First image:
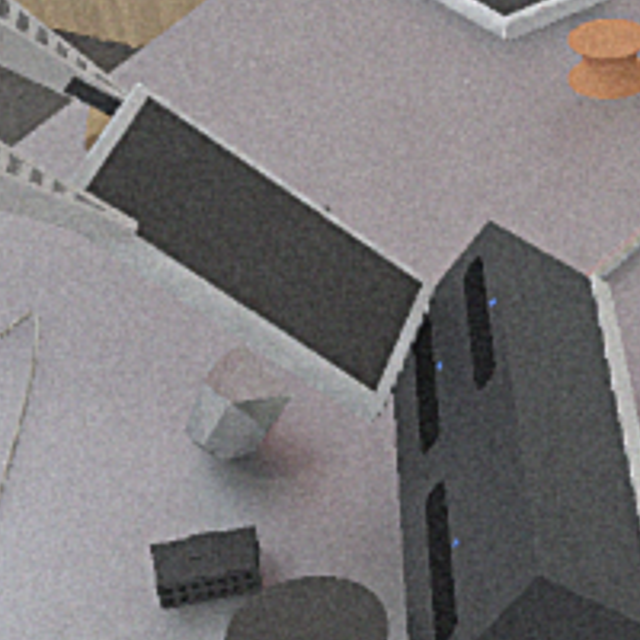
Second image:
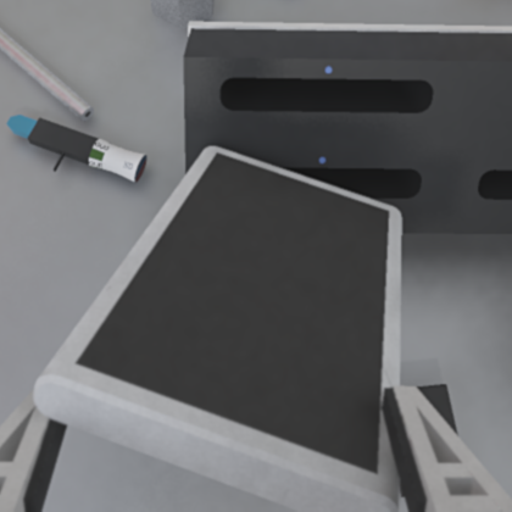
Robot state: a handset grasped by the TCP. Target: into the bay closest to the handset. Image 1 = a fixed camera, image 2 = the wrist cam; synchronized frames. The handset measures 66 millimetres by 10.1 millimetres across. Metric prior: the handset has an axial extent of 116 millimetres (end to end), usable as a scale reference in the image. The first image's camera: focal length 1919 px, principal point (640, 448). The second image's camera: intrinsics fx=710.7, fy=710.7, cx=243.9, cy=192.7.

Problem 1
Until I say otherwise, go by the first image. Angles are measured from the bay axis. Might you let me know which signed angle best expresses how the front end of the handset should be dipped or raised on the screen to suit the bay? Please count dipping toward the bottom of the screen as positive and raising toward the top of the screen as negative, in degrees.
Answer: -6°
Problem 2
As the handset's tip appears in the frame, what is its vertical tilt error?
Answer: Tip tilted down
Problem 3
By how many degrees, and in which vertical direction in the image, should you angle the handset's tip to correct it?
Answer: 6° up
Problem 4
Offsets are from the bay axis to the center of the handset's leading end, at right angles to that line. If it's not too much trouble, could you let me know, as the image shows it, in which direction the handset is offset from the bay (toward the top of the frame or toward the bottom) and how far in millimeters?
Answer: Toward the top of the frame, 6 mm
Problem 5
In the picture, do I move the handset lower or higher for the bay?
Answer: Move it lower in the picture.
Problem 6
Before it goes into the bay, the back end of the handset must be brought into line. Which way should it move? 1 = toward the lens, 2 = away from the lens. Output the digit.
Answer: 1
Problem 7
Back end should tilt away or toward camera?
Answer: toward
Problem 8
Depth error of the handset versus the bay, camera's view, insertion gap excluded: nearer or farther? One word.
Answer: farther
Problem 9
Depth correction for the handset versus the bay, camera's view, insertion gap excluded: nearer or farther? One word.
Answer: nearer
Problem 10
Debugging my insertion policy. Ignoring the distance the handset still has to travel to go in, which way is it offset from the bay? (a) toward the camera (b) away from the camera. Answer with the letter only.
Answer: b
